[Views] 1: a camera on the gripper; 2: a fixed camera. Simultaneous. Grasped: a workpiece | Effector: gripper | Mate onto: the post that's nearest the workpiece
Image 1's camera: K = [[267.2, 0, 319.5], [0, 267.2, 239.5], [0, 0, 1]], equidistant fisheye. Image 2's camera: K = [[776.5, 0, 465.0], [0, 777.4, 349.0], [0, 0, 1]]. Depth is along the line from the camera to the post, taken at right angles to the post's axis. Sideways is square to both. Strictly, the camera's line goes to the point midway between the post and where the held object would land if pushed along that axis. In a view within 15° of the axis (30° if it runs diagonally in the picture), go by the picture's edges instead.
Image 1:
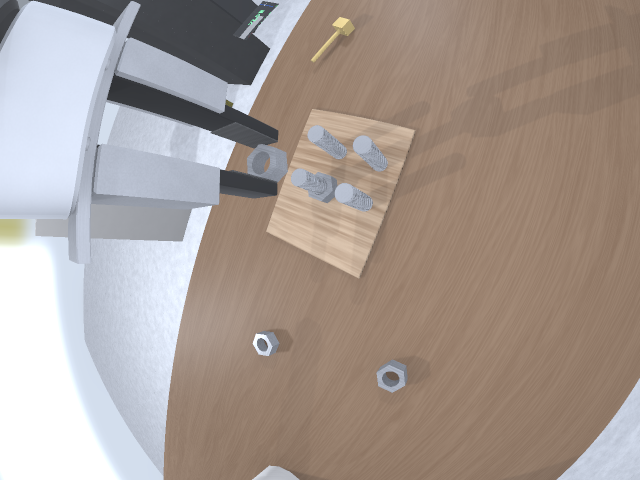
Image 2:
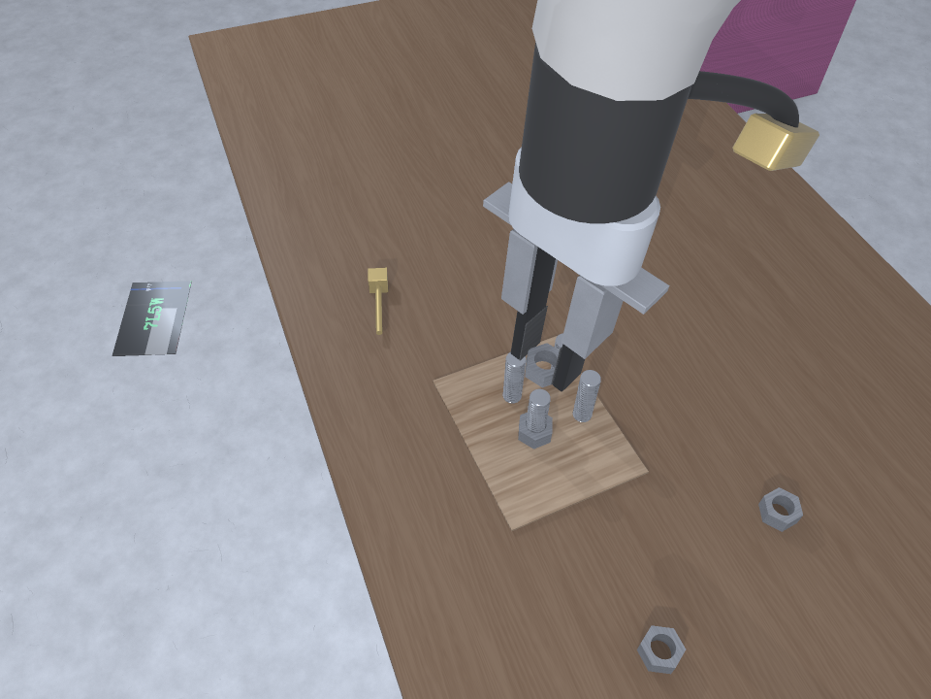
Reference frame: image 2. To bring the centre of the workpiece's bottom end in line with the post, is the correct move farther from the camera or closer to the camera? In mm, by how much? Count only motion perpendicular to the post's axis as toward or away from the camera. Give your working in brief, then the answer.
Image 2: leading end at (543, 370), post at (540, 397)
Image 1: leading end at (272, 166), post at (298, 177)
Let g be the gap along the axis, d the offset away from image 2's camera, and s the offset to the right in image 2
s ≈ -0.6 mm
In image 2 it looks 18.8 mm out along the axis: 0.58 g + 0.82 d = 18.8
In image 1 it looks 20.1 mm out along the axis: 0.58 g - 0.42 d - 0.7 s = 20.1
Solving: g = 33.4 mm, d = -0.7 mm
Answer: Farther, 0.7 mm

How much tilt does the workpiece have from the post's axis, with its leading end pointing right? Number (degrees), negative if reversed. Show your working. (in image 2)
Leading end at (543, 370)
10 mm back along its center line: (545, 362)
If it were straight, that would be at (544, 362)
The difference has a component of 0.6 px right
At about 1.43 px/mm, that's 0.6 / 1.43 = 0.4 mm
Its rear end leans asin(0.4 / 10) = 2° that way, so its leading end points left
Answer: -2
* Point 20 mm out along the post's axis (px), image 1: (284, 171)
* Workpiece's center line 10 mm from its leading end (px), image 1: (264, 163)
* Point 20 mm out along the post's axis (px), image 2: (542, 381)
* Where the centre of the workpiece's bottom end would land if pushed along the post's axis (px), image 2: (539, 397)
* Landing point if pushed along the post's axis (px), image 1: (297, 177)
